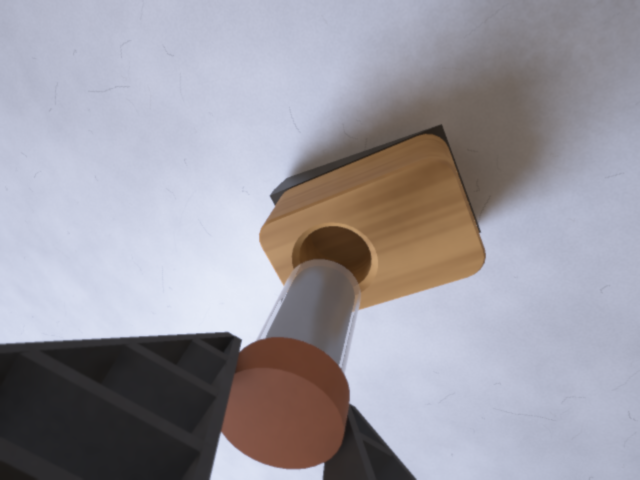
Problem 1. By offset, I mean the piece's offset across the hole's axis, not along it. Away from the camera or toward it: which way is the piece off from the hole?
away
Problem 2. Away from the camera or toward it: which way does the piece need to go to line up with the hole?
toward
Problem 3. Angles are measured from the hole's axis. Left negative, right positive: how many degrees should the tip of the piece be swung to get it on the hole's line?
-2°
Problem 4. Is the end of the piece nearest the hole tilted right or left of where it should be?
right
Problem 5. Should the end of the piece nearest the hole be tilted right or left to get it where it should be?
left
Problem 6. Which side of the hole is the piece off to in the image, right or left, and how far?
Left, 0.8 mm
